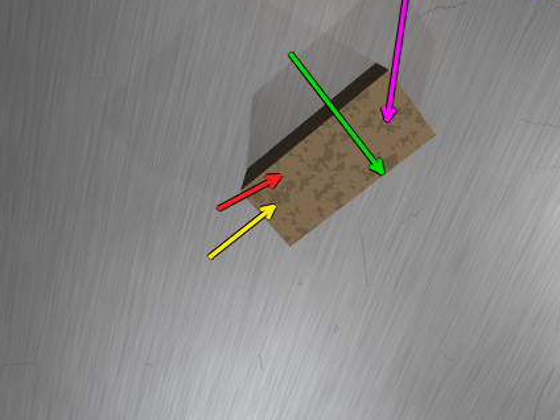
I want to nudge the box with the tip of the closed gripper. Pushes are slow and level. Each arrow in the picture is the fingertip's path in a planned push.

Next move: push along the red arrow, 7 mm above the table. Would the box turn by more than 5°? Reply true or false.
false
